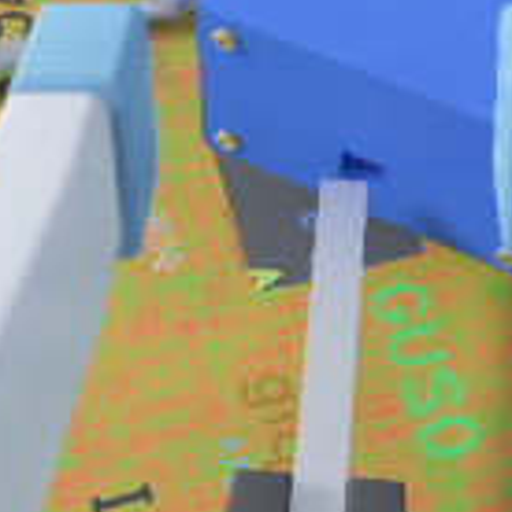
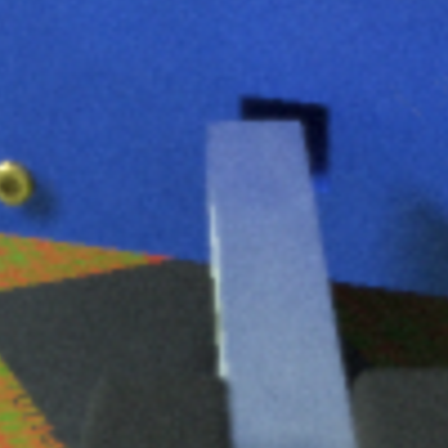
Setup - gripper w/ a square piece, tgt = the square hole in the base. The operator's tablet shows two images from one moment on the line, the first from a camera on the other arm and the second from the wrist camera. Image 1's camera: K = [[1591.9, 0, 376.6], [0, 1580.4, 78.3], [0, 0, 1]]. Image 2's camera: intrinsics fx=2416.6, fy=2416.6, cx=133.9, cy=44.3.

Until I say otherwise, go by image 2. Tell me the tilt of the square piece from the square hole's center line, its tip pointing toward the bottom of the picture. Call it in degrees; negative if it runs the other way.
0

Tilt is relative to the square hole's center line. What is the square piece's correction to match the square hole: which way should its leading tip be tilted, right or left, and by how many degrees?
Right, 21 degrees

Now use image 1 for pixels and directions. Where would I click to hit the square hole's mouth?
(361, 172)

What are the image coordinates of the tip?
(343, 193)

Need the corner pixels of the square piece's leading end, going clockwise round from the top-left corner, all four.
(321, 179), (367, 182), (365, 206), (319, 203)

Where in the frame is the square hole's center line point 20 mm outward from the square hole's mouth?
(311, 261)

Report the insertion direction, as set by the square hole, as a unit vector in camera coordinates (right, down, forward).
[0.41, -0.72, 0.56]

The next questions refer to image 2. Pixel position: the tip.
(254, 164)

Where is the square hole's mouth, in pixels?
(285, 143)

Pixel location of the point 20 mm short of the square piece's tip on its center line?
(266, 264)

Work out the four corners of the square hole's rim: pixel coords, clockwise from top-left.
(240, 94), (330, 105), (329, 192), (241, 181)

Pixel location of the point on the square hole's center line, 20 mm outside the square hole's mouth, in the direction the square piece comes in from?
(208, 232)

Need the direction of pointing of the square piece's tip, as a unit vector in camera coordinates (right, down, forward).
[0.00, -0.35, 0.94]

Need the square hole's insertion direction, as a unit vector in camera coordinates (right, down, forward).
[0.36, -0.32, 0.87]

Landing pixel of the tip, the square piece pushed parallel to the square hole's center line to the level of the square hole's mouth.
(274, 141)

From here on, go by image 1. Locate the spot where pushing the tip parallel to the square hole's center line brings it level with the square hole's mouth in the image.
(356, 169)

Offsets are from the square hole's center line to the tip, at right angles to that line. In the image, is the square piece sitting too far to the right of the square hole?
No

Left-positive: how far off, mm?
1.0 mm
